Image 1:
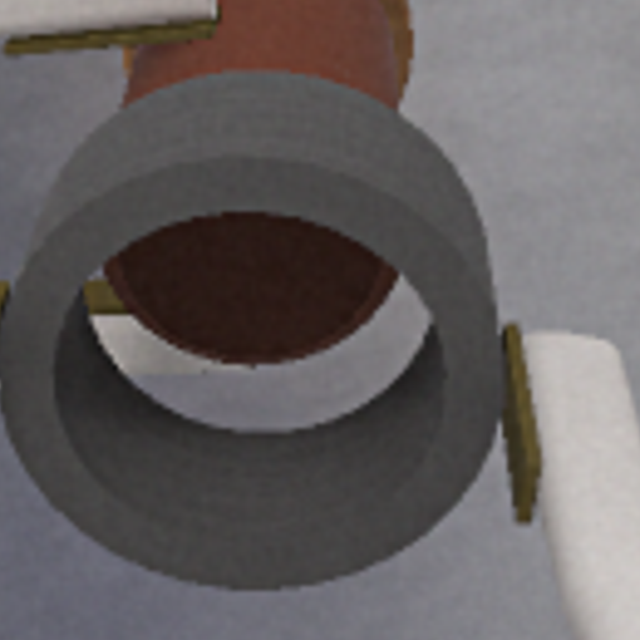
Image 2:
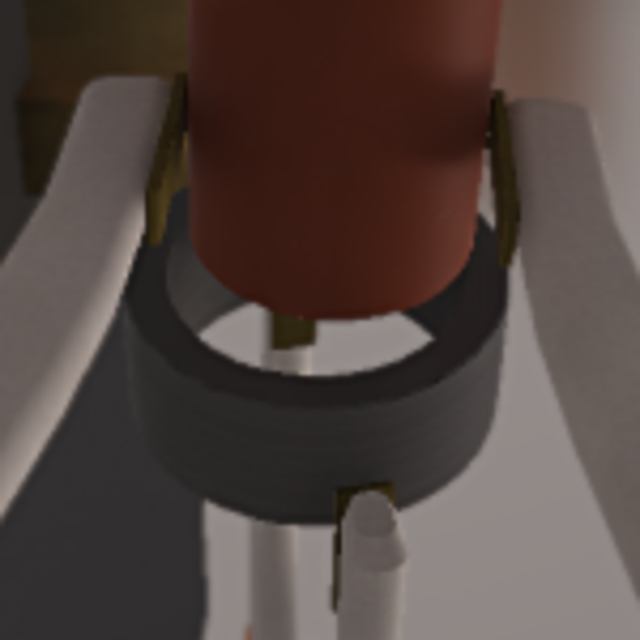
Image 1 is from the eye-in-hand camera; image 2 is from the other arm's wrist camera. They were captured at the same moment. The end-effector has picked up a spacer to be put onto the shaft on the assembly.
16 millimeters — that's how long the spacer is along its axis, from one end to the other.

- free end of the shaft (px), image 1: x=249, y=244
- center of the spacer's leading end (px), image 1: x=259, y=282
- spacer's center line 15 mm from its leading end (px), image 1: x=249, y=382
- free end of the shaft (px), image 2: x=330, y=240
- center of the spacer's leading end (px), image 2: x=316, y=269
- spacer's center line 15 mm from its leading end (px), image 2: x=314, y=381
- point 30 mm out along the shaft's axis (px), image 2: x=315, y=458
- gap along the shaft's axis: 4.3 mm
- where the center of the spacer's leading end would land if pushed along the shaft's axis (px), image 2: x=318, y=233
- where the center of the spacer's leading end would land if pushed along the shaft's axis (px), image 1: x=261, y=255
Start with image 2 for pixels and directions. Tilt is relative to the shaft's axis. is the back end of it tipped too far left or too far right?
right
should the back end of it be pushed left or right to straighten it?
left
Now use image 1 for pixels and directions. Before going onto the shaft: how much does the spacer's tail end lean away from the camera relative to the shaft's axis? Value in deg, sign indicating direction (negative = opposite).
-2
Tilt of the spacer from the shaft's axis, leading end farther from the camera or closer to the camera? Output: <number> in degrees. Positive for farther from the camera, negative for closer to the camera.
2
